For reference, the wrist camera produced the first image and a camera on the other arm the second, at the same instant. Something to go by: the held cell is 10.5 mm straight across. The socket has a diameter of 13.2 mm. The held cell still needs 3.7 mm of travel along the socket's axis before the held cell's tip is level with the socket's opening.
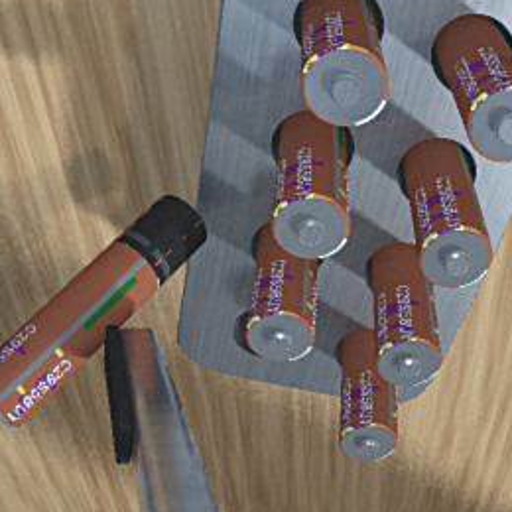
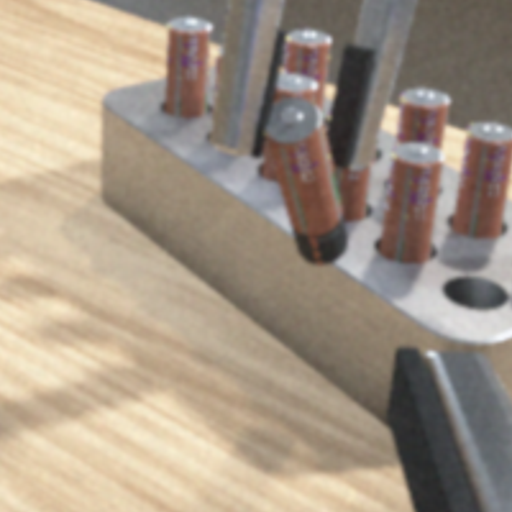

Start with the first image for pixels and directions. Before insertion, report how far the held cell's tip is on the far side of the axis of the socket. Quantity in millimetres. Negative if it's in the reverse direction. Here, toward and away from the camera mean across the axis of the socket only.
-26
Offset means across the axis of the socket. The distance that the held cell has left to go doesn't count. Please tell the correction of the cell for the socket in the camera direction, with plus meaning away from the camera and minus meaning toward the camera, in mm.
+26 mm
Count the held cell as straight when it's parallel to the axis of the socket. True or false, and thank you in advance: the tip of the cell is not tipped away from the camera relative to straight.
True
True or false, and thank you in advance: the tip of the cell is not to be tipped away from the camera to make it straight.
False
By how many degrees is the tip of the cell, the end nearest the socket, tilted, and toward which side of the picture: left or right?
28.5° to the right
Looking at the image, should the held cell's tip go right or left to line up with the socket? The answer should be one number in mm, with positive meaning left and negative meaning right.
-18
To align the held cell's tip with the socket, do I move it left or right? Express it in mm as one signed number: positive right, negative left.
18
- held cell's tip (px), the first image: (184, 218)
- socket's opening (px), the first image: (266, 333)
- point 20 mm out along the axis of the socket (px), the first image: (255, 413)
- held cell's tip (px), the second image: (322, 243)
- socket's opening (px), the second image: (475, 292)
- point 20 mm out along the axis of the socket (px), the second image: (490, 202)
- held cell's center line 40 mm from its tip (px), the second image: (294, 132)
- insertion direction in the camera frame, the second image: [-0.04, 0.87, 0.50]
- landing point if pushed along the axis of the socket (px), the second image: (321, 259)
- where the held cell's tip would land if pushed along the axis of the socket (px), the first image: (187, 205)
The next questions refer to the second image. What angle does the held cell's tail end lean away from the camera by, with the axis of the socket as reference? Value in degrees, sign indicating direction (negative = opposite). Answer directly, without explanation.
-32.6
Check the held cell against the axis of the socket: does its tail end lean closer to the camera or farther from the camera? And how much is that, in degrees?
closer, 32.6°
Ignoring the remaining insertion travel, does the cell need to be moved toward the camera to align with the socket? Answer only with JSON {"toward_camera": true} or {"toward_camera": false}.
{"toward_camera": true}
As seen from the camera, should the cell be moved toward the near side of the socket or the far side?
near
